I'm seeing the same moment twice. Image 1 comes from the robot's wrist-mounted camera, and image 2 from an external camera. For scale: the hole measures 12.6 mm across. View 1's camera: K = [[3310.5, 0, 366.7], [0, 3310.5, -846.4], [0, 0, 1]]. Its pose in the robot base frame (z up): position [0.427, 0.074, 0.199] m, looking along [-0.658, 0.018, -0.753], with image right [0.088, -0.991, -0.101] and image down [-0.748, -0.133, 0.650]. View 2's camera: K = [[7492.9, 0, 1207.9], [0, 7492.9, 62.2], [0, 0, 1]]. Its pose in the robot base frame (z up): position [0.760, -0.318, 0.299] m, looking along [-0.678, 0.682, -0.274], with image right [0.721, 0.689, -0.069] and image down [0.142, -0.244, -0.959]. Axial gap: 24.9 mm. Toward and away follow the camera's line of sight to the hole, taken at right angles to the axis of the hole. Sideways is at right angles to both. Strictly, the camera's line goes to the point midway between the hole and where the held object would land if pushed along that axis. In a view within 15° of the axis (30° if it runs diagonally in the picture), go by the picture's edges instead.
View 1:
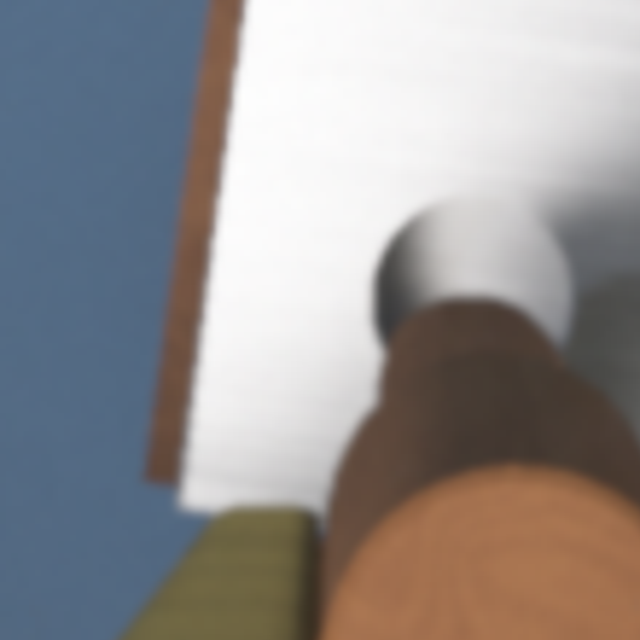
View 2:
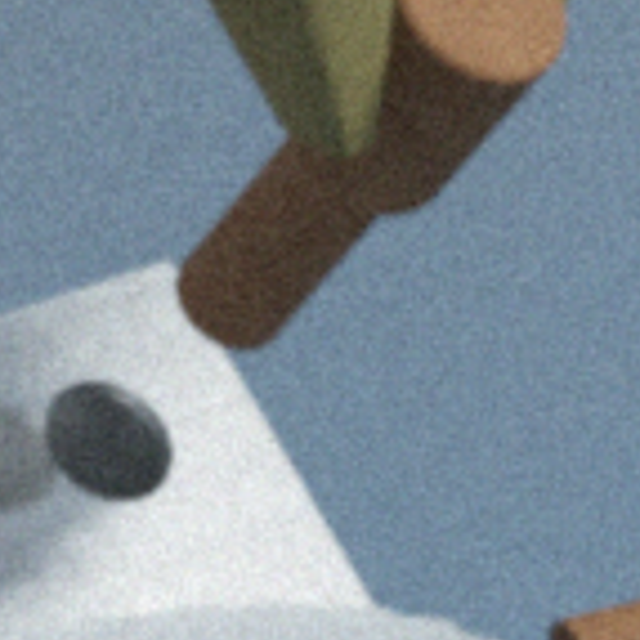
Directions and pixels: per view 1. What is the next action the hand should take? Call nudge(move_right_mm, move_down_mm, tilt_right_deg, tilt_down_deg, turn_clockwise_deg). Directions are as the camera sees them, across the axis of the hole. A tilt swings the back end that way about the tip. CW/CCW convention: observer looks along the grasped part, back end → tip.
nudge(0.7, -0.2, 0, 0, 0)
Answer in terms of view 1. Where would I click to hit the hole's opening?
[470, 300]
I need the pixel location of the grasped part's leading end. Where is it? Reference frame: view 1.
[472, 392]
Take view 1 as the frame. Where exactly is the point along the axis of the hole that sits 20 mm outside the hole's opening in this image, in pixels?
[482, 369]
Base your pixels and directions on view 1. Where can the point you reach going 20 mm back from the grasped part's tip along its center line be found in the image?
[487, 484]
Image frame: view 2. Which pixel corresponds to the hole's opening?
[109, 441]
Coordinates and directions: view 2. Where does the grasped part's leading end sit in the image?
[229, 299]
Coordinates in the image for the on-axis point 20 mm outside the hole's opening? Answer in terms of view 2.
[201, 332]
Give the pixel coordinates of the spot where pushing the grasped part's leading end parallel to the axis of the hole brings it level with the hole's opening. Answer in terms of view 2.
[113, 436]
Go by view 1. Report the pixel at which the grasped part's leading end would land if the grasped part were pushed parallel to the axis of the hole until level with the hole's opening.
[458, 303]
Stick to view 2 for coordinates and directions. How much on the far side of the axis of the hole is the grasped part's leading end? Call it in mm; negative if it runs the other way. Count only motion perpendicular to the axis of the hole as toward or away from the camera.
+0.8
